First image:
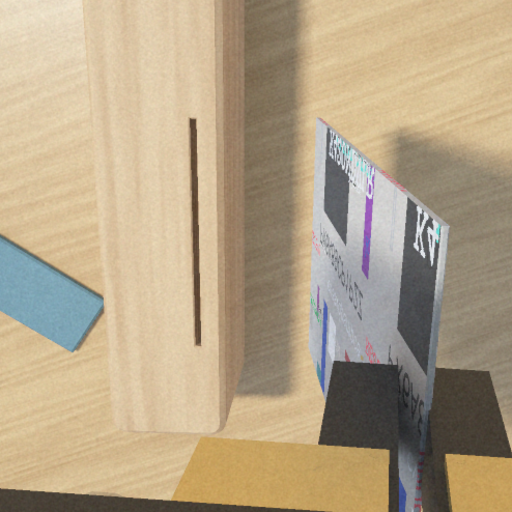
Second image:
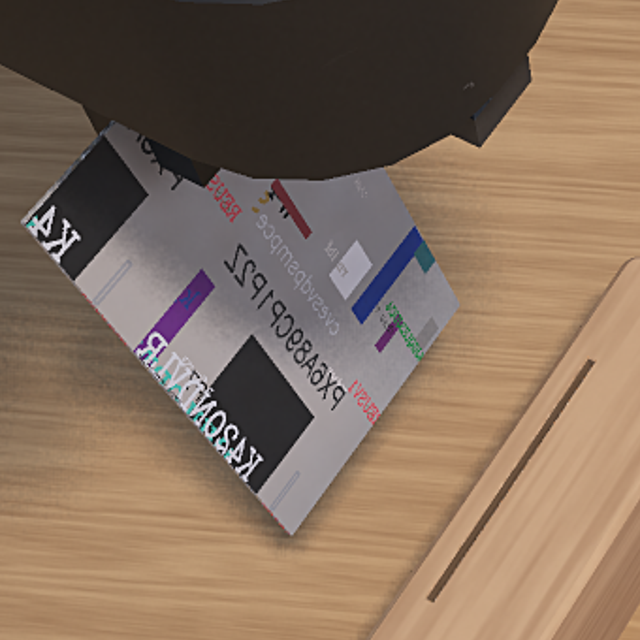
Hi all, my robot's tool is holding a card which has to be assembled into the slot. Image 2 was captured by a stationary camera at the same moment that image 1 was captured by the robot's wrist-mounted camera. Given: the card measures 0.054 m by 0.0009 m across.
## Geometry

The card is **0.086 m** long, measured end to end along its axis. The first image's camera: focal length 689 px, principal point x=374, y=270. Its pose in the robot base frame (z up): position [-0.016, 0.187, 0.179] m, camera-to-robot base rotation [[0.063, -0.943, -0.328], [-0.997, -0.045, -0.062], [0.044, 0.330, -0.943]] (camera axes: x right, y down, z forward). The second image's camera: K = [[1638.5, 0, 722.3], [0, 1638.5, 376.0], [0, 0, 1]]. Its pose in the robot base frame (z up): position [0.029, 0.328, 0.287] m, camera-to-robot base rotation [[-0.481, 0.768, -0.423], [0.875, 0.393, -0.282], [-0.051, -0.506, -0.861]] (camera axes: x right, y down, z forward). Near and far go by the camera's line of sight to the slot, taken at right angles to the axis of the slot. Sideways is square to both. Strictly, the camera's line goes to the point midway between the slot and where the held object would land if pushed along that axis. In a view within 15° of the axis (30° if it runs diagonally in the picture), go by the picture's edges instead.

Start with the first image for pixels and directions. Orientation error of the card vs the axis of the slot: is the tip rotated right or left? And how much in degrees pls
Left, 10°

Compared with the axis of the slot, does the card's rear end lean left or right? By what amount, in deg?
Right, 10°

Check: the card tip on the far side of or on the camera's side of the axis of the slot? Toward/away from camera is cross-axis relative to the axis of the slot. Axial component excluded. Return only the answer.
Camera's side
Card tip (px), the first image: x=313, y=238
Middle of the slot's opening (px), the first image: x=195, y=239
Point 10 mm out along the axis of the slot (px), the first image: x=186, y=252
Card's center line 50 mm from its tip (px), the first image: x=358, y=328
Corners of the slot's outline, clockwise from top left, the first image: x=189, y=122, x=196, y=123, x=201, y=343, x=194, y=343
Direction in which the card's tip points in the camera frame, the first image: [-0.22, -0.33, 0.92]
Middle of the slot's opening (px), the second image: x=513, y=474
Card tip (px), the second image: x=377, y=415
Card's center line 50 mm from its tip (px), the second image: x=259, y=243
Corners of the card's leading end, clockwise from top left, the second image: x=453, y=309, x=456, y=311, x=297, y=530, x=293, y=528
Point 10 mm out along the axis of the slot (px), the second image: x=504, y=448
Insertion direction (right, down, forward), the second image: [0.05, 0.51, 0.86]
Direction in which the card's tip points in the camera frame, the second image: [0.21, 0.57, 0.80]
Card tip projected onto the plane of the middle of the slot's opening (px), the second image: x=382, y=425
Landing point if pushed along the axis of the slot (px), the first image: x=314, y=234
